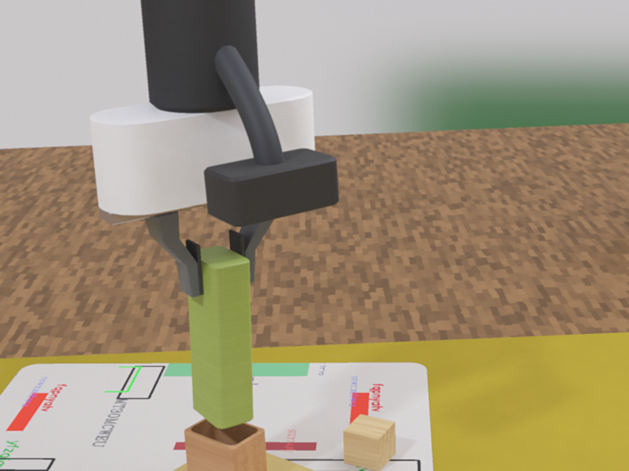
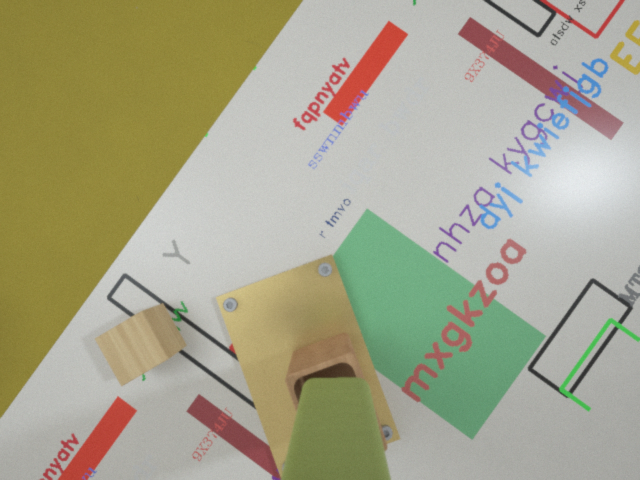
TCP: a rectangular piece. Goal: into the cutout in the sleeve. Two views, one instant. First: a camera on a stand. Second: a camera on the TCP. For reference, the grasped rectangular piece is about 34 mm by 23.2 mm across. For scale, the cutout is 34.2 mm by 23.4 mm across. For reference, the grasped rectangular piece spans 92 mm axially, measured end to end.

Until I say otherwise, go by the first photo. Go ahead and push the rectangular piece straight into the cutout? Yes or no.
No. Turn the rectangular piece 19° counterclockwise, as seen from its back end. Then push it straight in.

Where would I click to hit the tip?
(223, 413)

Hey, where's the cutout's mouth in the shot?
(224, 429)

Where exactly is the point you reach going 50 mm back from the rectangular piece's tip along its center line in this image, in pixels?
(220, 330)

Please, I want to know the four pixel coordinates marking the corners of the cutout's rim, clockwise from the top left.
(187, 429), (216, 413), (261, 429), (232, 446)

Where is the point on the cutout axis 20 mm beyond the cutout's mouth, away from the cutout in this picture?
(221, 397)

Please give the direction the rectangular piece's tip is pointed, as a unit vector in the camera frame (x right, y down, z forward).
[0.01, 0.96, 0.29]

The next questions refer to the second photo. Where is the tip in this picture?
(337, 426)

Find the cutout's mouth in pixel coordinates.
(336, 413)

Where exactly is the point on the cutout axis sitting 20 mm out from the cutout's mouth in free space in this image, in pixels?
(338, 442)

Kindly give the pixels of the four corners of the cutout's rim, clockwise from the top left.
(290, 380), (349, 358), (382, 447), (322, 469)

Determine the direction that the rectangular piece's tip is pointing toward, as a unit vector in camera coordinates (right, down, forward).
[0.06, 0.02, 1.00]

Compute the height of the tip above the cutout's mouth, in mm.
9.8 mm

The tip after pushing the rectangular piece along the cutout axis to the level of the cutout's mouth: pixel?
(336, 414)

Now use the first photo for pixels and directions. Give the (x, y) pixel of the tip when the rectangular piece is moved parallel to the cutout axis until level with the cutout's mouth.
(224, 429)
